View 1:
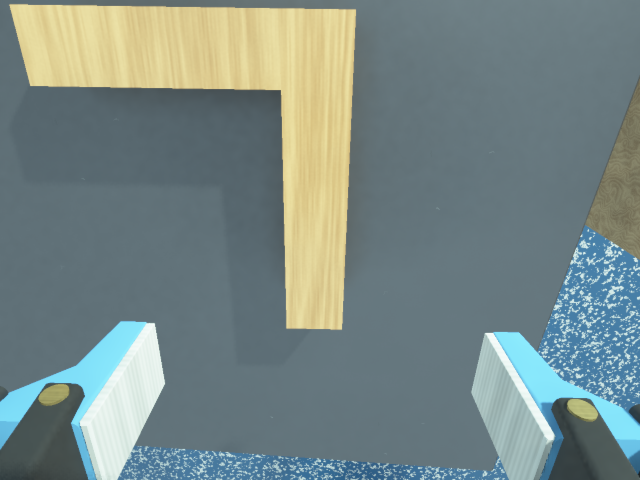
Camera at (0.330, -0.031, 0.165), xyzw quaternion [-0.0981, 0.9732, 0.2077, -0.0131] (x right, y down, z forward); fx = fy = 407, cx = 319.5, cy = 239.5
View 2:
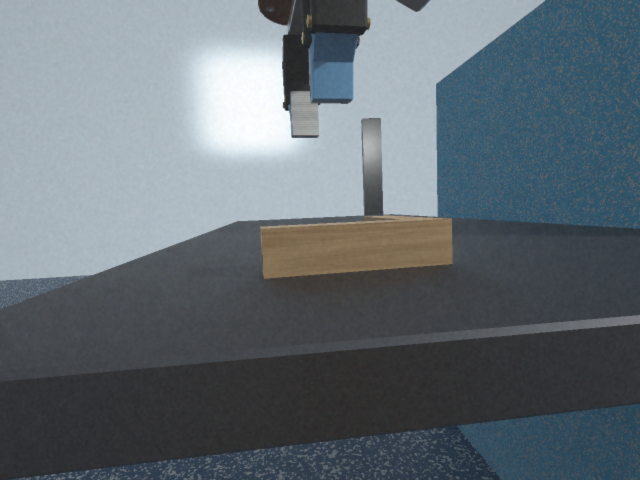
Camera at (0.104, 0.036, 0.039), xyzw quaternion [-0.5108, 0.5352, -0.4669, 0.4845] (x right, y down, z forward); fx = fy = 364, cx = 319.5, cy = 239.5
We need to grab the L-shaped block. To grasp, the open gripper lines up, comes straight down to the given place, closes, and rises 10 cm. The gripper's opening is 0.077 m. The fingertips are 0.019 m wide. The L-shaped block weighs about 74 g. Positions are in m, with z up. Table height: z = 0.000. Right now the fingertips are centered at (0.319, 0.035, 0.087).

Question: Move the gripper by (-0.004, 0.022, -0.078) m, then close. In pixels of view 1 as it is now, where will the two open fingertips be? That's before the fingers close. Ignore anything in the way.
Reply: (233, 277) and (408, 282)

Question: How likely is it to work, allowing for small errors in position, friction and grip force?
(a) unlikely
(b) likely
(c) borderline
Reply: b

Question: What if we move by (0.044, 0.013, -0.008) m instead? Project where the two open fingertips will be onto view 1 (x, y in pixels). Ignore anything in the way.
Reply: (4, 343) and (292, 351)

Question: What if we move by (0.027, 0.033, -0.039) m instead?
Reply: (122, 341) and (336, 347)
